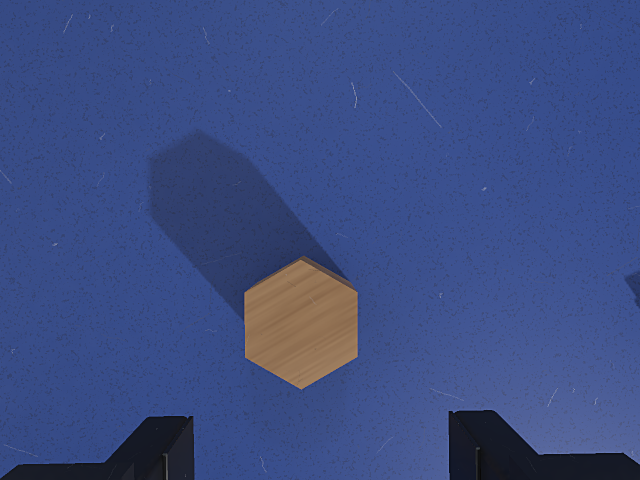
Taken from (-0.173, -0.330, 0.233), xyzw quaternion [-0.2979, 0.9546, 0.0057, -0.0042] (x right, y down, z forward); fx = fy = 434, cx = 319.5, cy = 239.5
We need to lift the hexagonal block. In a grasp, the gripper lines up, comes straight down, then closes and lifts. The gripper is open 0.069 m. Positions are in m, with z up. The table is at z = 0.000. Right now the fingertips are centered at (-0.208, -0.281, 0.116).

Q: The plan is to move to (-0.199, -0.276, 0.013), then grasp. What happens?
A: It's held firmly, and lifts cleanly.

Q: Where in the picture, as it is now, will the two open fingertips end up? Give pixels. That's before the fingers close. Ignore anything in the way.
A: (232, 353) and (368, 350)
